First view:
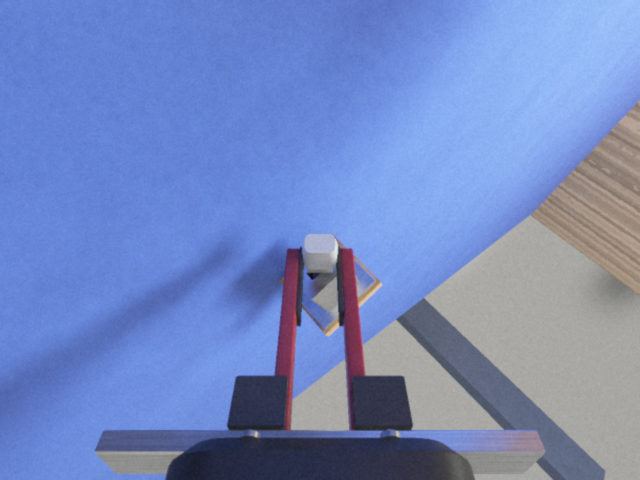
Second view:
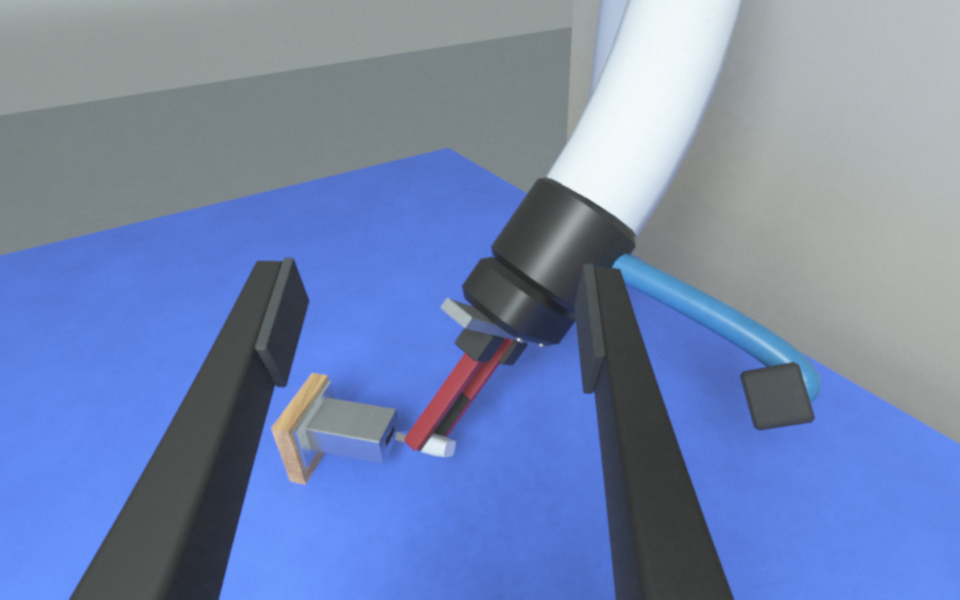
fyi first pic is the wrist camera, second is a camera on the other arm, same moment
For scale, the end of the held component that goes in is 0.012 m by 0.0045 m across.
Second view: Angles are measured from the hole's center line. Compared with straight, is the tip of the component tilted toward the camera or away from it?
The tip is tilted 11° away from the camera.
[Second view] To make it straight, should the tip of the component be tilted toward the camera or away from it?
The tip should be tilted 11° toward the camera.
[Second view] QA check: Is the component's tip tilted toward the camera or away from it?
The tip is tilted 11° away from the camera.
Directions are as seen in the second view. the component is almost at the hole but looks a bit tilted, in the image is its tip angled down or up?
its tip is angled up.
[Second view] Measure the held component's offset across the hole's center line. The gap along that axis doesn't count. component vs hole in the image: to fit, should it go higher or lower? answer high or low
low
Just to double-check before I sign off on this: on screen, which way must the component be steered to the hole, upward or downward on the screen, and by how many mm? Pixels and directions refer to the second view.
Downward, 1.5 mm
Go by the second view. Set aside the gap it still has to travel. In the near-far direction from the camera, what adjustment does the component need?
Move it farther from the camera.
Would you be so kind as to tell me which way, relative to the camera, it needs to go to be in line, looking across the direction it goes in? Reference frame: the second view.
Away from the camera
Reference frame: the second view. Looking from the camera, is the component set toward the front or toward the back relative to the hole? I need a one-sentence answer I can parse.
It is set toward the front.
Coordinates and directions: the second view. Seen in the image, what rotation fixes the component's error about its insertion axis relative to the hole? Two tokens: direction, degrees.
anticlockwise 41
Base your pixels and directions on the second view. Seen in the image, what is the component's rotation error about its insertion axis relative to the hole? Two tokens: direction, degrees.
clockwise 41
